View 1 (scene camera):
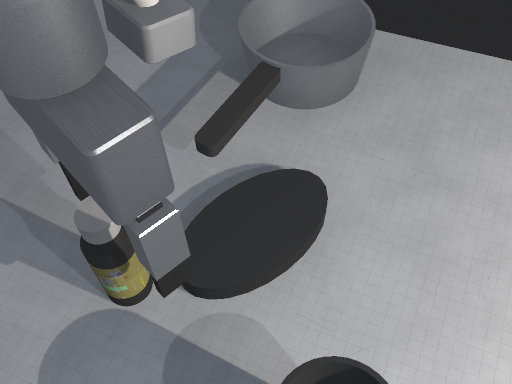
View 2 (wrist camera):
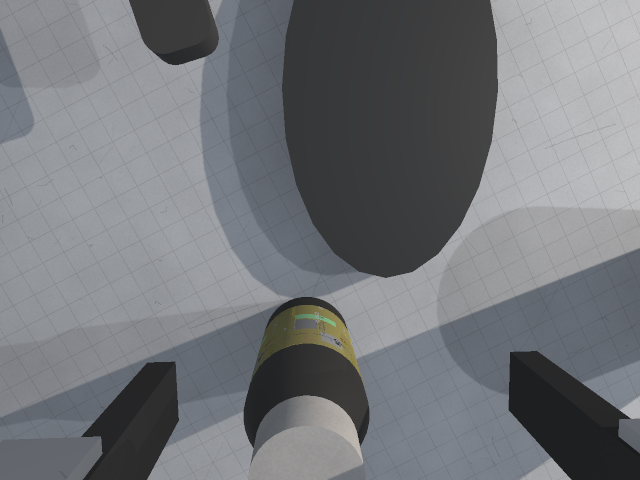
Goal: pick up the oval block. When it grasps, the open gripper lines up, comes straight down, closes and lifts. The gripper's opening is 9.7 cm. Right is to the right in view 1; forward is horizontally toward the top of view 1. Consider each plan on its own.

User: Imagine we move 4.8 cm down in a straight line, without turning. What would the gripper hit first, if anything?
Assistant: Nothing

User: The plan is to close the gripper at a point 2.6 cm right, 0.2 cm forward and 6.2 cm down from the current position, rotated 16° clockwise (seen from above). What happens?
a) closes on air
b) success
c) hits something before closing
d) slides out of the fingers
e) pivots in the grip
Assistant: d

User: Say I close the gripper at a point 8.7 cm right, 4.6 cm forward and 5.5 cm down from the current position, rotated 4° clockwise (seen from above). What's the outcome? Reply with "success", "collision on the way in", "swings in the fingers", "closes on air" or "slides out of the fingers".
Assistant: closes on air
